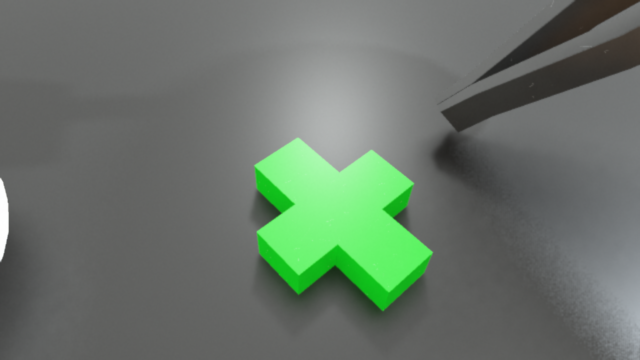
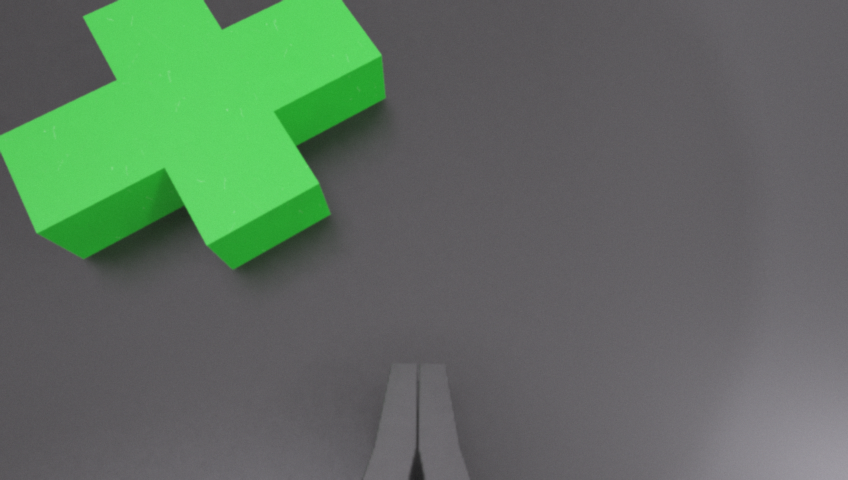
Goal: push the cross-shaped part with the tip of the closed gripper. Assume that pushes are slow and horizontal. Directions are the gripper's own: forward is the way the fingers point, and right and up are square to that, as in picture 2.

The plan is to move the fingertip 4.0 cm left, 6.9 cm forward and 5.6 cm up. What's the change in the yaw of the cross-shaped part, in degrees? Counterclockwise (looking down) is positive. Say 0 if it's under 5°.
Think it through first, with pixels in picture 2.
The push goes from (417, 405) to (273, 53).
In picture 2, it goes mostly up.
The center of mass is at (207, 116). Projected to the push's height, it's at (202, 107).
The push's line passes right of the center of mass.
Pushing up, right of the center of mass, turns it counterclockwise.
Answer: 40

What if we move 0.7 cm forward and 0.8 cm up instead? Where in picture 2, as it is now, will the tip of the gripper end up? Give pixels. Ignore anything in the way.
(418, 354)

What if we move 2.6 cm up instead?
(419, 308)

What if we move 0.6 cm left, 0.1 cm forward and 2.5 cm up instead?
(386, 309)

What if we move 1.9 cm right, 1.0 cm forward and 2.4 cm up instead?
(511, 288)
